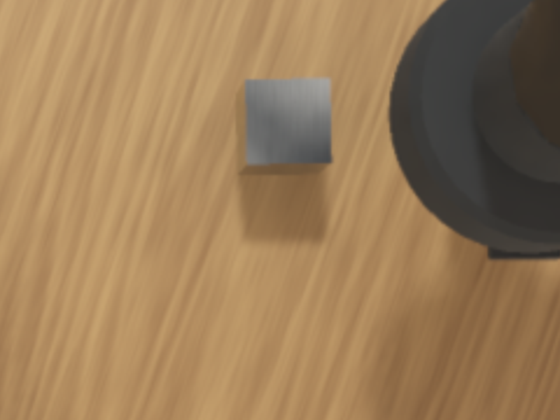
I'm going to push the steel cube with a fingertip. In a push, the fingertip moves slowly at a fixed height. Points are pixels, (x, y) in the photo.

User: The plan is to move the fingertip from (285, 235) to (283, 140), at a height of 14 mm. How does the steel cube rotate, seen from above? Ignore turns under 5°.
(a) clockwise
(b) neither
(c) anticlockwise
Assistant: b

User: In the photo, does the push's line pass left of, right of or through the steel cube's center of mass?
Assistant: Through it

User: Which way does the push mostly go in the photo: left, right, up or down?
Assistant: up
